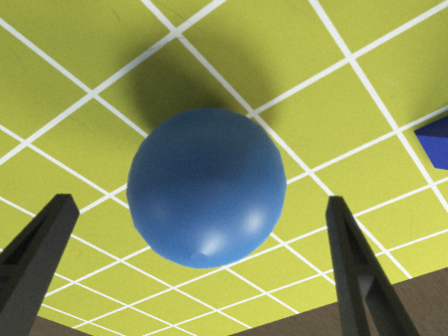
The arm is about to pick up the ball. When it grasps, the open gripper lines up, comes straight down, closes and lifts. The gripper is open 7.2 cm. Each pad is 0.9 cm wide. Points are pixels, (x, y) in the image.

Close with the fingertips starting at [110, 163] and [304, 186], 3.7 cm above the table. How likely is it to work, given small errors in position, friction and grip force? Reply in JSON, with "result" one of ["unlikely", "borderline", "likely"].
{"result": "likely"}
